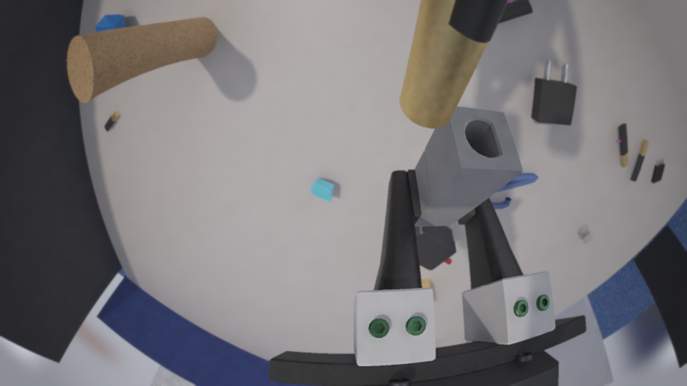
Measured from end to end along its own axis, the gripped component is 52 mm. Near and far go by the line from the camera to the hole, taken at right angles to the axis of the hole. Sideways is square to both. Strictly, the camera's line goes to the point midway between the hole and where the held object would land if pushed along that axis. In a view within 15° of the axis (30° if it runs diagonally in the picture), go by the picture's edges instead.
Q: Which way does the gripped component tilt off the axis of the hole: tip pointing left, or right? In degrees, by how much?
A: right, 0.4°
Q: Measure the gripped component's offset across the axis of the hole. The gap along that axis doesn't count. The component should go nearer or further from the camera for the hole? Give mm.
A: Further, 10.9 mm.
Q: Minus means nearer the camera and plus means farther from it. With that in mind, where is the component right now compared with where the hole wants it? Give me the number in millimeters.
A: -10.9 mm
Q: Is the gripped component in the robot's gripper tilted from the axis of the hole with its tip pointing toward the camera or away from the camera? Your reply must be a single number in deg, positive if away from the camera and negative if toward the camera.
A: 0.3
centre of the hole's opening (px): x=485, y=136
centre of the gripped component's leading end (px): x=426, y=106
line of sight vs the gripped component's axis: 44.5°
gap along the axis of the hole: 9.1 mm
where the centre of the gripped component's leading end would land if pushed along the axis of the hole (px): x=414, y=137
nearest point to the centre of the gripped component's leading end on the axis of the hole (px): x=506, y=109
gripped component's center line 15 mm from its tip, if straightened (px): x=455, y=29
